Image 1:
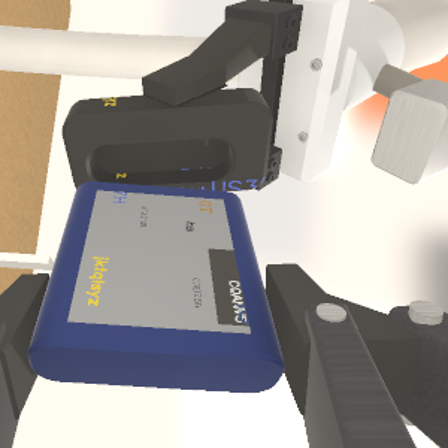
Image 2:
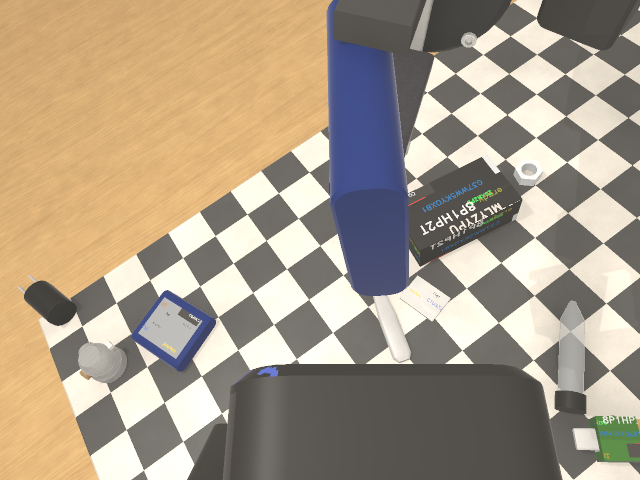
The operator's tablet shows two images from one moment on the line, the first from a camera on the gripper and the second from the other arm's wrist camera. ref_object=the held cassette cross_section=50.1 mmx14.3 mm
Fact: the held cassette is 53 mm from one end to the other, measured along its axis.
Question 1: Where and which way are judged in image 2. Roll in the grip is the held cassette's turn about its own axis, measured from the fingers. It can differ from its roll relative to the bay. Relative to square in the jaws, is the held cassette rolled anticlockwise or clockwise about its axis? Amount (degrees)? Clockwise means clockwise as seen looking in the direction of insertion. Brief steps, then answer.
Across its leading end, its midline runs from (346, 255) to (405, 250)
Square in the fingers, that would run from (345, 253) to (405, 252)
So it's rolled about 9° clockwise
So: 9 deg clockwise
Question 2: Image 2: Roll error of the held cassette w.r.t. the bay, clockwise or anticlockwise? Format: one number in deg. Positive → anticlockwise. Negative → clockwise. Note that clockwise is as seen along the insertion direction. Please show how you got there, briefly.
Across its leading end, its midline runs from (346, 255) to (405, 250)
Matched to the bay, that would run from (345, 253) to (405, 252)
So it's rolled about 9° clockwise
So: -9
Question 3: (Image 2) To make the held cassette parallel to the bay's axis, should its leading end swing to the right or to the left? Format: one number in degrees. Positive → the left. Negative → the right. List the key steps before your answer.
Leading end at (375, 252)
50 mm back along its center line: (364, 84)
If it were straight, that would be at (365, 83)
The difference has a component of 1.3 px to the left
At about 3.82 px/mm, that's 1.3 / 3.82 = 0.3 mm
Its rear end leans asin(0.3 / 50) = 0° that way
So: 0
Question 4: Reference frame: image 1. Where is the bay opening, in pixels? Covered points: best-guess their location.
(160, 165)
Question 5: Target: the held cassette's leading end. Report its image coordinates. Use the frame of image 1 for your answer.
(158, 204)
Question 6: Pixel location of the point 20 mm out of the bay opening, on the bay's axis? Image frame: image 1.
(160, 196)
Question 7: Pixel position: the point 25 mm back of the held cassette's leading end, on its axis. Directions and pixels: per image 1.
(157, 264)
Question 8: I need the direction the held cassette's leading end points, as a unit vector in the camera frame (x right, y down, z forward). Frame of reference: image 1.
[0.03, -0.62, 0.78]
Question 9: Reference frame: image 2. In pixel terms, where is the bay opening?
(344, 421)
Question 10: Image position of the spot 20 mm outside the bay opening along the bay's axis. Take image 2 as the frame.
(341, 317)
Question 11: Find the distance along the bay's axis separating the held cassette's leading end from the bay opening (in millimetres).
34.6
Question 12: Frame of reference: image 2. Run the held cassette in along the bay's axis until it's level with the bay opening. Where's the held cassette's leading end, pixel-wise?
(385, 421)
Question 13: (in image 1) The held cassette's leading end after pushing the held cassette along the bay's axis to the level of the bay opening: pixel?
(158, 148)
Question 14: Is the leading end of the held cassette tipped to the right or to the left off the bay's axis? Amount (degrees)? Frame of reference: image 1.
0 deg
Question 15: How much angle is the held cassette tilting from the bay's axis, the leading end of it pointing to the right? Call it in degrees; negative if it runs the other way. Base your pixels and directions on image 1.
0
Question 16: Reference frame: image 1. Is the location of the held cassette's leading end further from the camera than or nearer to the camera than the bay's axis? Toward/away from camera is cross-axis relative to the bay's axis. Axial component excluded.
Nearer
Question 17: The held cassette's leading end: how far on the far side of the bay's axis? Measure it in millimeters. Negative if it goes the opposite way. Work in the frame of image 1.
-7.5
